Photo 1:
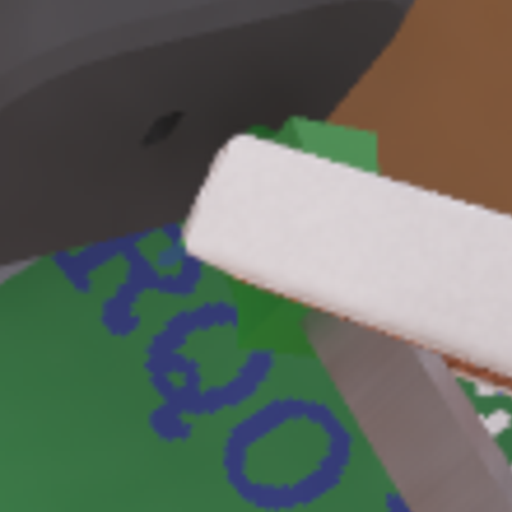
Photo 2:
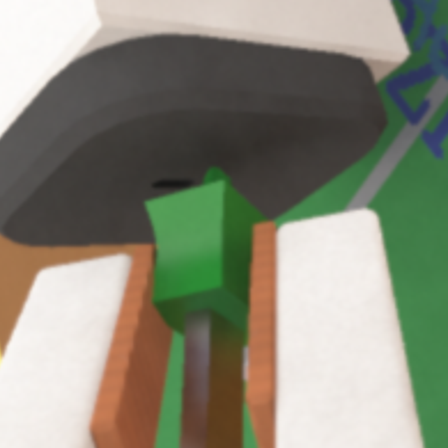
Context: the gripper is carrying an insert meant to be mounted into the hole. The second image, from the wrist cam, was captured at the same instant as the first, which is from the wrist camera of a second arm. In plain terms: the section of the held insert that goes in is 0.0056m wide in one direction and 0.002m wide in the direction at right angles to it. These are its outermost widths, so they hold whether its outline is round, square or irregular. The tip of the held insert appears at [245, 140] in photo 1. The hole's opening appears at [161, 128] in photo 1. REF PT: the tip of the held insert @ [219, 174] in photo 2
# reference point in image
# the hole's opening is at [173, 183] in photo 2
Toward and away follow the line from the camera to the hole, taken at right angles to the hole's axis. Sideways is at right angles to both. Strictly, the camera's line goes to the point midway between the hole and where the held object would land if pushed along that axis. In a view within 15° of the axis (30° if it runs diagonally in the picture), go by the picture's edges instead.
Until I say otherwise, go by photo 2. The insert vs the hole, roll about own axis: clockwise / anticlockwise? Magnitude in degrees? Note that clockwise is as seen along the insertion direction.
Clockwise, 28°

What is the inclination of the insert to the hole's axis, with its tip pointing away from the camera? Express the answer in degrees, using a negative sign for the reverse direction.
10

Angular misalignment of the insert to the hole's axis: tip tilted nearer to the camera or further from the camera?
Further
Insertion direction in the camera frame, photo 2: [-0.27, -0.84, 0.46]

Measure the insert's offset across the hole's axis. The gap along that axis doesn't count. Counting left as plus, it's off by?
-5.8 mm

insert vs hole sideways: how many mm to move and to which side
5.8 mm, left
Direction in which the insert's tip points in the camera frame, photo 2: [-0.02, -0.78, 0.62]

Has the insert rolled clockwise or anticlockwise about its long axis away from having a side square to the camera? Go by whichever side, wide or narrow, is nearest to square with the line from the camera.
Anticlockwise
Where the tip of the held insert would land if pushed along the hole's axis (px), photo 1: [236, 116]

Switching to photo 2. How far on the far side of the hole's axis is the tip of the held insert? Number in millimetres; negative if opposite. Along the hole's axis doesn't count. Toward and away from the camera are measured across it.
-5.3

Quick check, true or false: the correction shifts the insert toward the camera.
False
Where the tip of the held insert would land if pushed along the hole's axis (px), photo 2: [215, 157]

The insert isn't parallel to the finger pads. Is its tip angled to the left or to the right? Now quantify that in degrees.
Right, 6°

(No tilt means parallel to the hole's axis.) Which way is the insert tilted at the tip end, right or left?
Right

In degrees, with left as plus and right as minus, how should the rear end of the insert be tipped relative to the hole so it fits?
-14°
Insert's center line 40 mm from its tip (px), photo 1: [456, 483]

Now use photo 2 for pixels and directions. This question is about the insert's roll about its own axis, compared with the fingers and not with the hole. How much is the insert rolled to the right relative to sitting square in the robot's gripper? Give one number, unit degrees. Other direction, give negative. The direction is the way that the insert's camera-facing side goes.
-17
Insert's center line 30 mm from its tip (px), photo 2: [213, 421]
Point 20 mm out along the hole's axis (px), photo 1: [239, 325]
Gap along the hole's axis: 2.4 mm
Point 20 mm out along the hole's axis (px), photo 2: [209, 336]

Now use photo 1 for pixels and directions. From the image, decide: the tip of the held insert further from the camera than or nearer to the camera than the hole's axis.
Further
